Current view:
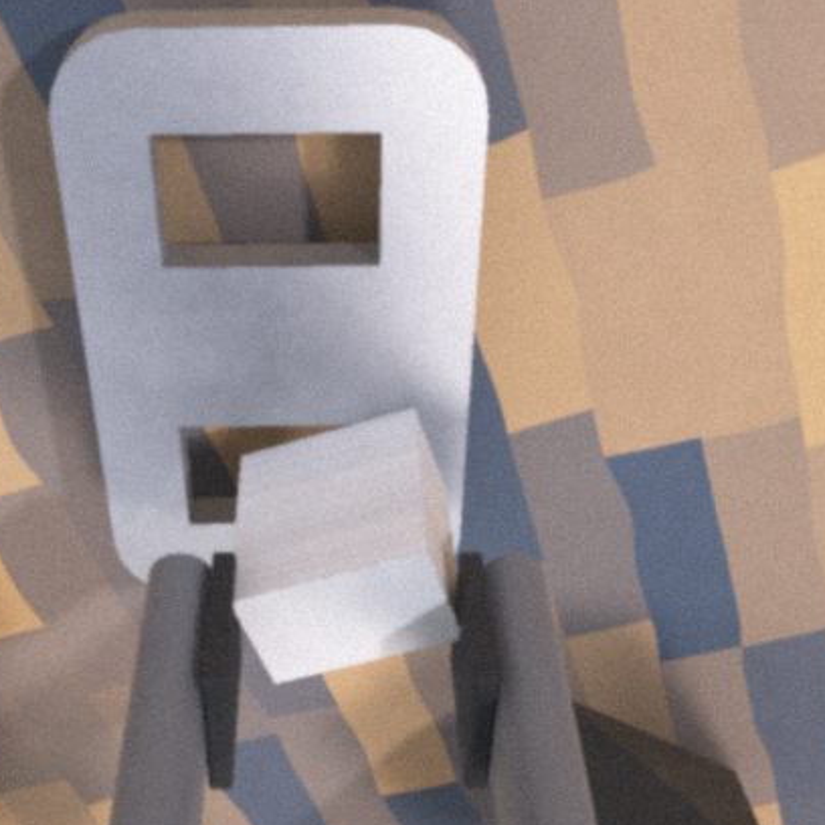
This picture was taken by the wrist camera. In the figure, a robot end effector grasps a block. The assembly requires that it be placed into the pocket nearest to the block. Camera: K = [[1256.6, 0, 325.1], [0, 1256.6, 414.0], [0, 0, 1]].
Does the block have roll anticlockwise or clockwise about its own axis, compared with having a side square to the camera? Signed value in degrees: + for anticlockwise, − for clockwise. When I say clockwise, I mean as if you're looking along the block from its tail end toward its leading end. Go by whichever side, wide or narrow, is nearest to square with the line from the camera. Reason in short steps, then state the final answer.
Across its leading end, its midline runs from (262, 496) to (430, 450)
Square to the camera, that would run from (256, 474) to (434, 471)
So it's rolled about 18° anticlockwise
Final answer: 18
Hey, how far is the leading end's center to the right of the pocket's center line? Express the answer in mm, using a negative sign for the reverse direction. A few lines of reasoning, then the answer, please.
Leading end at (345, 473), pocket at (280, 476)
Gap along the axis ≈ 0.2 mm
Pushed straight in, it lands at (345, 472)
Its miss has a component of 64.4 px to the right
Scale that way ≈ 8.24 px/mm
Offset = 64.4 / 8.24 = 7.8 mm
Final answer: 7.8
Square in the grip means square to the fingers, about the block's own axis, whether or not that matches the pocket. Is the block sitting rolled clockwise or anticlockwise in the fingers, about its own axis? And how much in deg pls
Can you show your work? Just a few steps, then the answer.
Across its leading end, its midline runs from (262, 496) to (430, 450)
Square in the fingers, that would run from (255, 473) to (434, 473)
So it's rolled about 20° anticlockwise
Final answer: anticlockwise, 20°
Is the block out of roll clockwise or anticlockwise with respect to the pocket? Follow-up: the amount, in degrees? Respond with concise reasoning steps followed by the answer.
Across its leading end, its midline runs from (262, 496) to (430, 450)
Matched to the pocket, that would run from (255, 474) to (434, 472)
So it's rolled about 19° anticlockwise
Final answer: anticlockwise, 19°
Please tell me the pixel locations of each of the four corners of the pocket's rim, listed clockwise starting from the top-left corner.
(178, 426), (378, 424), (376, 522), (189, 524)
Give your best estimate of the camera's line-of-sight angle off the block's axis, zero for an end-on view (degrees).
40°
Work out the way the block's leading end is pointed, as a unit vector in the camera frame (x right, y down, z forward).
[0.00, -0.60, 0.80]
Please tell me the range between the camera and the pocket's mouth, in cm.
15.3 cm
